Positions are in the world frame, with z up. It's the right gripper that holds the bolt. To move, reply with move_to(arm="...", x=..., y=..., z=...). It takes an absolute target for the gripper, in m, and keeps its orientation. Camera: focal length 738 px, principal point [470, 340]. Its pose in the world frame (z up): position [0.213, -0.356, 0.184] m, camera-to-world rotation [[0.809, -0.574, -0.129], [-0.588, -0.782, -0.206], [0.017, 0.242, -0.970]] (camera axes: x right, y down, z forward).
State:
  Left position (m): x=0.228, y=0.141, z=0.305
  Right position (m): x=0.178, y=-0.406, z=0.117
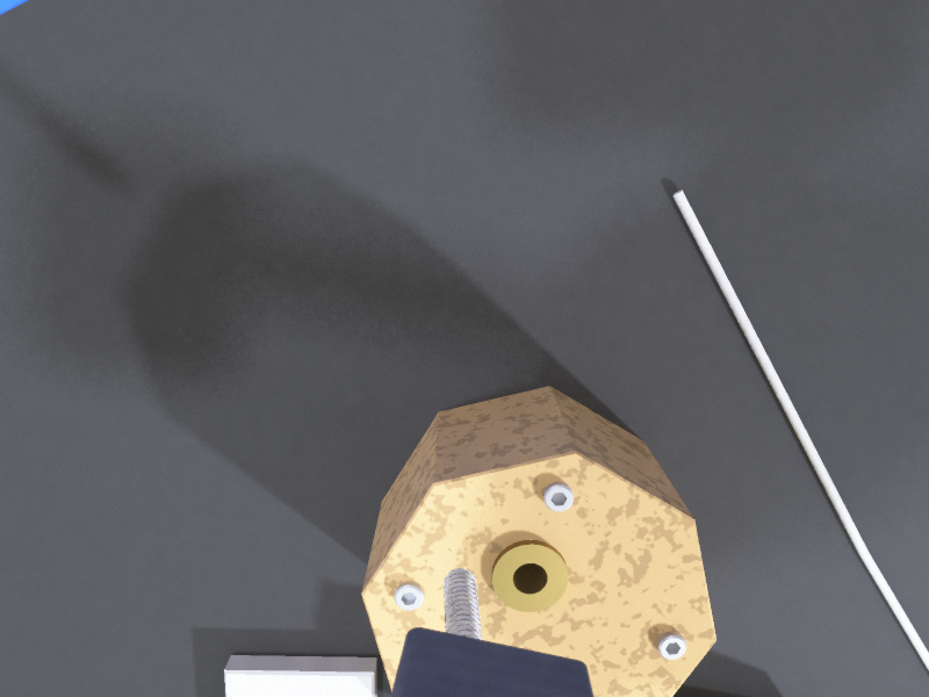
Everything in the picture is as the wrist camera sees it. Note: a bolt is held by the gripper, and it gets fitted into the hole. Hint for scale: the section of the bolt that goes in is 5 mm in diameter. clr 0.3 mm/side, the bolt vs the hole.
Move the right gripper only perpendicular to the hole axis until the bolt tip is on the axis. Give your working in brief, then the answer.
Now at x=0.178, y=-0.406, z=0.117
Move by x=0.007, y=-0.010, z=0.000
x: 0.178 + 0.007 = 0.185
y: -0.406 - 0.010 = -0.416
z: 0.117 + 0.000 = 0.117
=> move_to(arm="right", x=0.185, y=-0.416, z=0.117)
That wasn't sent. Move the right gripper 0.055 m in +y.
move_to(arm="right", x=0.178, y=-0.351, z=0.117)
